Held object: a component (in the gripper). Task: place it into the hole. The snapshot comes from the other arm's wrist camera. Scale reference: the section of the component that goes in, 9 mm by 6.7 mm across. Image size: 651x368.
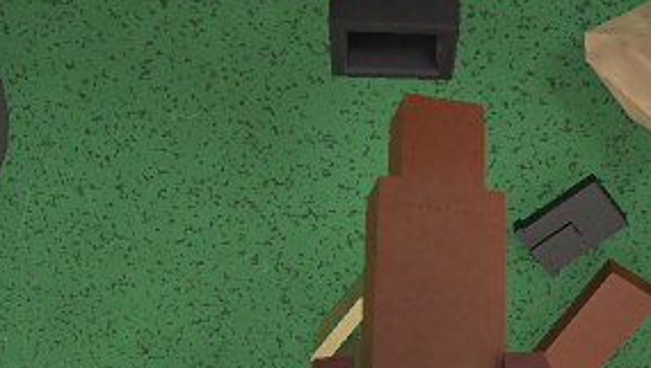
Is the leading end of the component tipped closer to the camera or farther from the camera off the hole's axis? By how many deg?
0 degrees

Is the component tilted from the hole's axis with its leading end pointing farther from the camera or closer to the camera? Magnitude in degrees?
0 degrees

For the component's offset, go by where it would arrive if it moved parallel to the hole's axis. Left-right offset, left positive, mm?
-5.0 mm

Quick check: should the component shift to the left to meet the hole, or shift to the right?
It should shift to the left.

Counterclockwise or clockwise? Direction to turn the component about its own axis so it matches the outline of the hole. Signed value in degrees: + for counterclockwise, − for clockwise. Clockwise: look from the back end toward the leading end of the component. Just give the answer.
12

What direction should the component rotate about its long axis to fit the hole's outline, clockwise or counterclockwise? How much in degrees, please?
counterclockwise, 12 degrees

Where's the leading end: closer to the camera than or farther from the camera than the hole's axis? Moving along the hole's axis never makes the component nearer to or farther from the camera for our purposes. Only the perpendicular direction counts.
farther

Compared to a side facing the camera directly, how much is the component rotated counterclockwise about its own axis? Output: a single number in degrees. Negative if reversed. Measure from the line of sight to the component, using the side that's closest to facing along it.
-15

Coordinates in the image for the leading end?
[436, 111]

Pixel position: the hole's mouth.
[392, 53]

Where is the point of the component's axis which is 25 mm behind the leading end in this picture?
[432, 327]

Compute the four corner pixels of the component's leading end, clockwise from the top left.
[405, 92], [482, 104], [465, 129], [391, 119]

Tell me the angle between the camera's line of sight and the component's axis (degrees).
61 degrees

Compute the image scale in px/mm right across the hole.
9.0

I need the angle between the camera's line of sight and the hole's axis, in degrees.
58 degrees

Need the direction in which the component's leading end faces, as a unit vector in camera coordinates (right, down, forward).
[0.03, -0.97, 0.24]

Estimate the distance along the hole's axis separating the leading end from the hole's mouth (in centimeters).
0.64 cm

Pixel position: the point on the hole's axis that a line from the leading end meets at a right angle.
[391, 103]

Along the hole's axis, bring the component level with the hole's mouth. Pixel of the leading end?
[437, 62]

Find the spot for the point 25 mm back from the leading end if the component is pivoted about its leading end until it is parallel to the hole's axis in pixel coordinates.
[432, 327]

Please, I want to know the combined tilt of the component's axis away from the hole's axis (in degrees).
0 degrees
